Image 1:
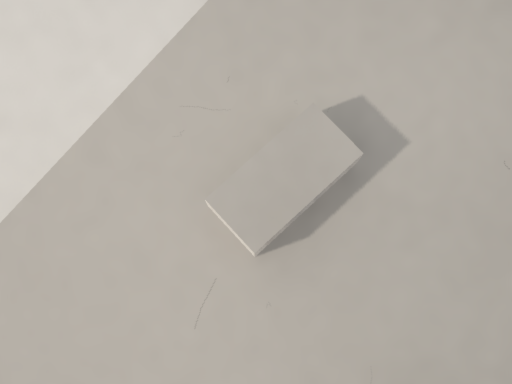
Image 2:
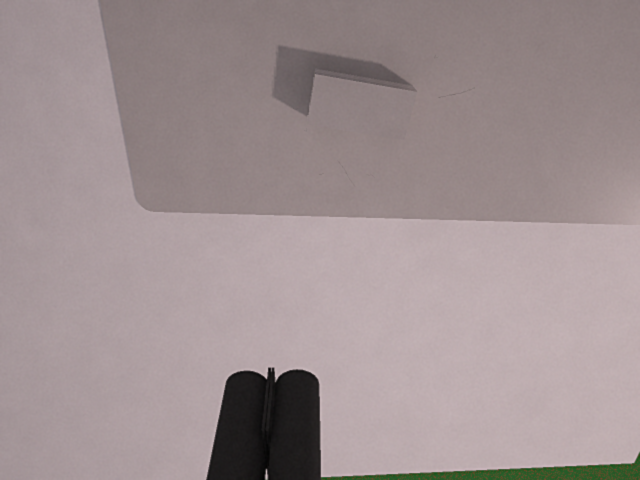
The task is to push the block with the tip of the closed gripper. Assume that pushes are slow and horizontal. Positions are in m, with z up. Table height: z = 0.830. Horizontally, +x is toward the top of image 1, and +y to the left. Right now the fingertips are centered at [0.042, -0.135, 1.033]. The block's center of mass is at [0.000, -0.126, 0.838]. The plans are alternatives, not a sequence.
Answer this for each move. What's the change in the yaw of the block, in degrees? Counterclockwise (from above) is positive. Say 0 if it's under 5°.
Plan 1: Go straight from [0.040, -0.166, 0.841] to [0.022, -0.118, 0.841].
36
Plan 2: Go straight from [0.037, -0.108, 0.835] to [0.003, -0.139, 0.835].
-43
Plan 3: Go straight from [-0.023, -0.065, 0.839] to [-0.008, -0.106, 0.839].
0
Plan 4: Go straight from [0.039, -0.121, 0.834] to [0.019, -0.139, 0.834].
-28
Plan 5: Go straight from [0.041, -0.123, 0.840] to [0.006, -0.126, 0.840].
-12
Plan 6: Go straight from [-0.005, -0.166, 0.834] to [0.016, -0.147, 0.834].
28
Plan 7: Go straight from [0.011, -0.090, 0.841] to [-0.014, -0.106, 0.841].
32
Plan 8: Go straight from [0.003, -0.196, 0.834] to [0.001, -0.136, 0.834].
14
